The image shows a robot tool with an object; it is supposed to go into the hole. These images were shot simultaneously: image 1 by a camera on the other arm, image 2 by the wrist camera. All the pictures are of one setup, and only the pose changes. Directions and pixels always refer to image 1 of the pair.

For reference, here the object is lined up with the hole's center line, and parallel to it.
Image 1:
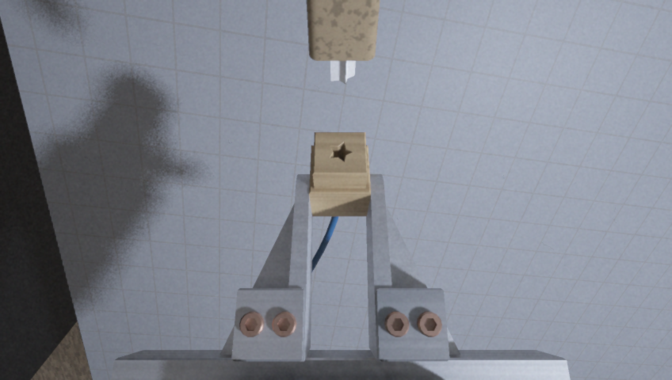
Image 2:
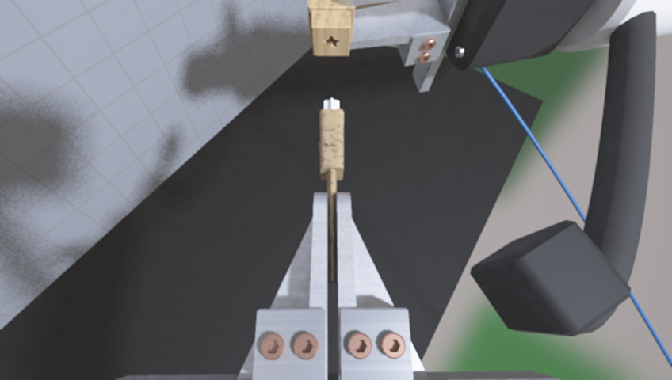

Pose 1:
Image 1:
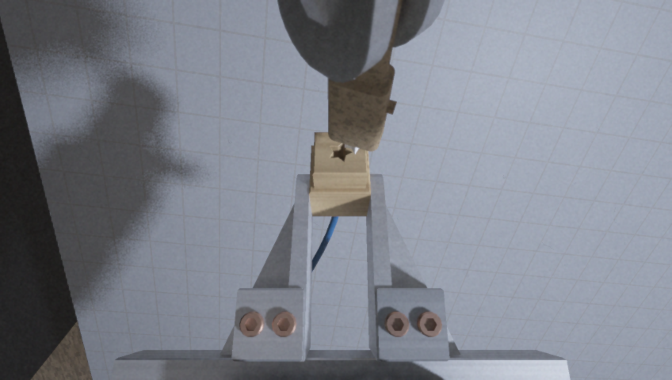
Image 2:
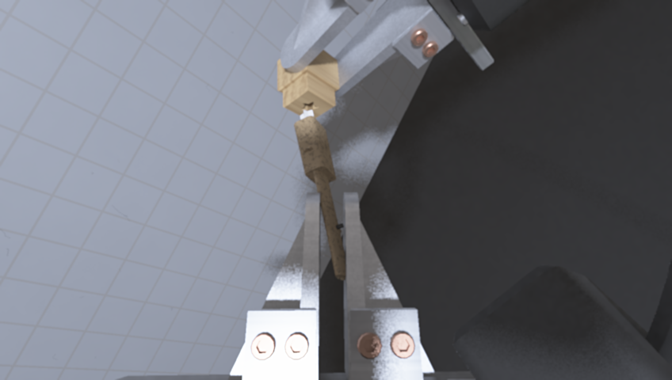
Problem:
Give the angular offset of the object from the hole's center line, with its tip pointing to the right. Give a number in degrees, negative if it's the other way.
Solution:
0
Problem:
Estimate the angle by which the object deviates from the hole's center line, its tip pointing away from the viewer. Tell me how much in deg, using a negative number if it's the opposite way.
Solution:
+10
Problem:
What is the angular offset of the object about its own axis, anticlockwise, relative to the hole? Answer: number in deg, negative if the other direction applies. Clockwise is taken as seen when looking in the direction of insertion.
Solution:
-19
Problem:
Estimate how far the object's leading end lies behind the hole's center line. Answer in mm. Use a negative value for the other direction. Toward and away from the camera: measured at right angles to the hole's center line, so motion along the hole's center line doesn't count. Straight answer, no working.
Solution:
-2.2

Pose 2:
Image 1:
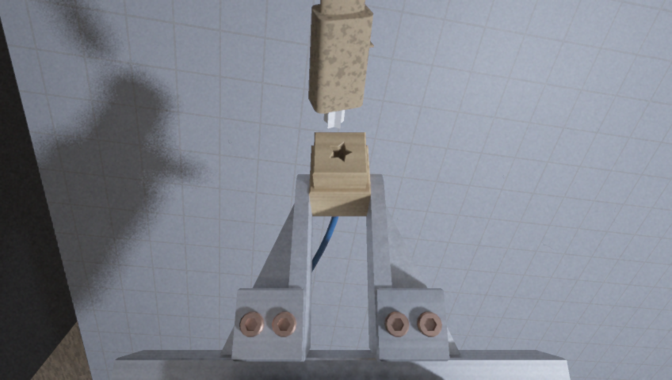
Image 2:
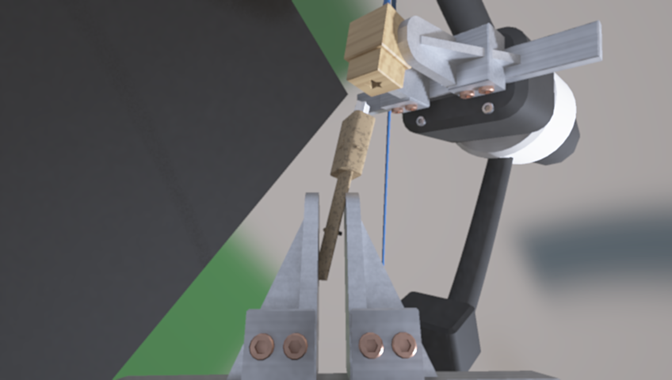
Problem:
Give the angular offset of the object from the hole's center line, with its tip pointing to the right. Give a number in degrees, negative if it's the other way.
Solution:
-4
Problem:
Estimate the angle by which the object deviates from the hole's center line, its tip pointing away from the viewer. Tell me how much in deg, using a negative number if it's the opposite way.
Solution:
-10
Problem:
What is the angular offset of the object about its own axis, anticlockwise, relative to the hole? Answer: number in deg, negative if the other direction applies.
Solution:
+20
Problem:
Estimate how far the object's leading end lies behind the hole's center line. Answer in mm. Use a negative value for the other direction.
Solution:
+2.8

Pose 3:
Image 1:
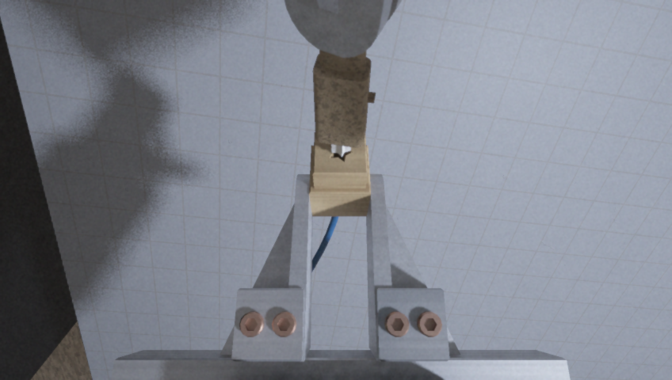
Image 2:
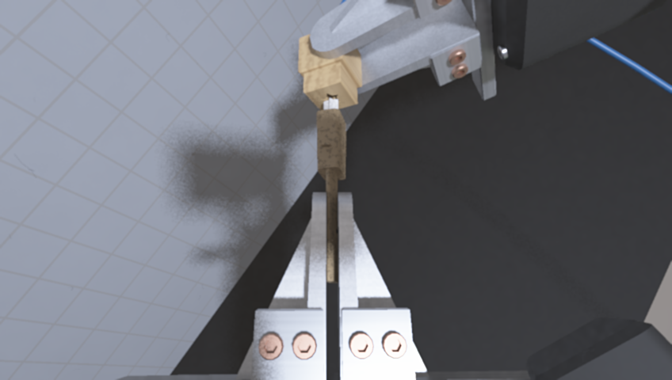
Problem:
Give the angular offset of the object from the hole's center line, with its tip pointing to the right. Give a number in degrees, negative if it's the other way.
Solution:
0
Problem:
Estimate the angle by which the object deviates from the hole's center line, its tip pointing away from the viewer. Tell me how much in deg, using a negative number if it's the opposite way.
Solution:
0
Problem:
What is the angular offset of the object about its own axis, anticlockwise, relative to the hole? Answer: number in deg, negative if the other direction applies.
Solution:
-11
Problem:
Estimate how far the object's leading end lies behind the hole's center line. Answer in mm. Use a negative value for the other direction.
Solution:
-0.2
